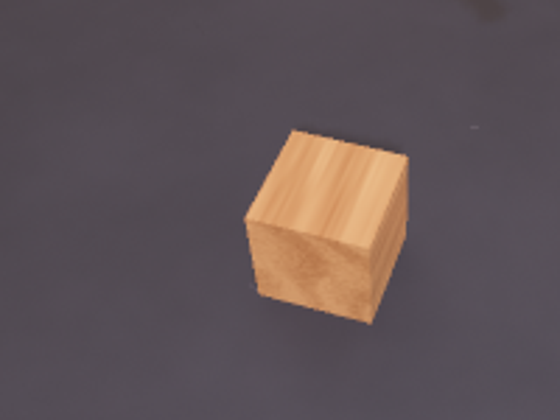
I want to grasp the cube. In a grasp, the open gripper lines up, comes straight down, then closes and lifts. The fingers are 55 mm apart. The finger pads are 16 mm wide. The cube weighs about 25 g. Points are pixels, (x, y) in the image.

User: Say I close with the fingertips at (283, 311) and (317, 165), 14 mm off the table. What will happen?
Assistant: It's held firmly, and lifts cleanly.
